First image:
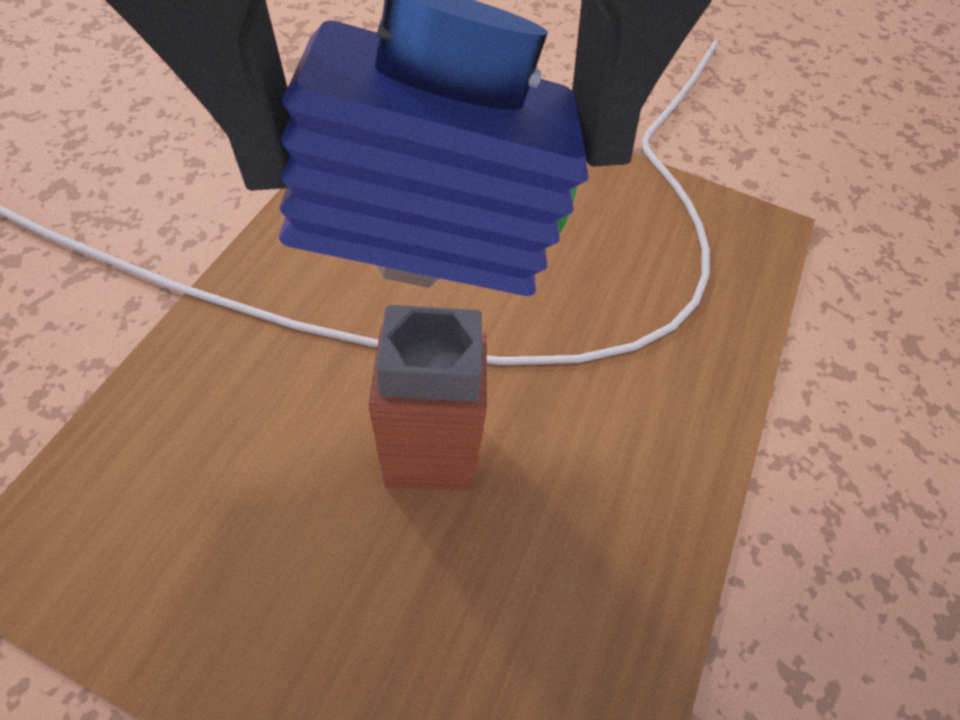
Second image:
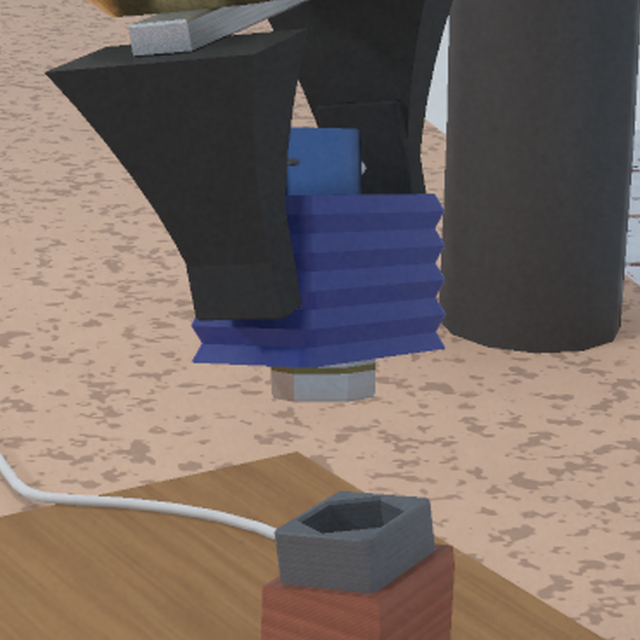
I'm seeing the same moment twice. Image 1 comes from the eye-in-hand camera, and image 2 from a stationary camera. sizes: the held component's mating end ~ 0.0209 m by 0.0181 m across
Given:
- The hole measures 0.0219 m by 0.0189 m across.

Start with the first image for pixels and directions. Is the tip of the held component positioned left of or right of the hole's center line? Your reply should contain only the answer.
Left
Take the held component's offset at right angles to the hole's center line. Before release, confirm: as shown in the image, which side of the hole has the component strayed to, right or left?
Left
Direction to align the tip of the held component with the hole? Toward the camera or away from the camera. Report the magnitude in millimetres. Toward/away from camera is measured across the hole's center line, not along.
1 mm toward
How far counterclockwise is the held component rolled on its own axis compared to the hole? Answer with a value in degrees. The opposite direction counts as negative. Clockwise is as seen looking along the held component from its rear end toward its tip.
0
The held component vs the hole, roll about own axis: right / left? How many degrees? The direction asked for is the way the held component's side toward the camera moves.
0°
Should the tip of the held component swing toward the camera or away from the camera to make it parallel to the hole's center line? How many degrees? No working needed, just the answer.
1° toward
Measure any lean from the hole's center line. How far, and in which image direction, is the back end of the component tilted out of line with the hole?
11° to the right
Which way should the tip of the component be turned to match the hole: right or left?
Right
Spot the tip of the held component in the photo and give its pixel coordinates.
x=410, y=257
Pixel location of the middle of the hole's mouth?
x=431, y=337
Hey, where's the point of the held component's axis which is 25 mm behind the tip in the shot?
x=432, y=162
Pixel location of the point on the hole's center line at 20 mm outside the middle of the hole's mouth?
x=432, y=280
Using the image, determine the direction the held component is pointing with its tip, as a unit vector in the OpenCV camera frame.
[-0.26, 0.62, 0.74]
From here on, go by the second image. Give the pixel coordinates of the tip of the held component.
x=323, y=397
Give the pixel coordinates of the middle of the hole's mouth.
x=352, y=514
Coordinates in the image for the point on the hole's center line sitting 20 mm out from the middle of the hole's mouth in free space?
x=341, y=420
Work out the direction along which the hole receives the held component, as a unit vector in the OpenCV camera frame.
[0.11, 0.98, 0.18]
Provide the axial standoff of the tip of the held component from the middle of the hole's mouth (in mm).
26
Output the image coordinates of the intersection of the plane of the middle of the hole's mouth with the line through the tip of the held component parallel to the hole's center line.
x=338, y=522
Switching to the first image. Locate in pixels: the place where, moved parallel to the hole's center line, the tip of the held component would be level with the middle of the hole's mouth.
x=411, y=335
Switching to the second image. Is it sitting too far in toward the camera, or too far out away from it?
Too far in toward the camera
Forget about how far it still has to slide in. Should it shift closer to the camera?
No
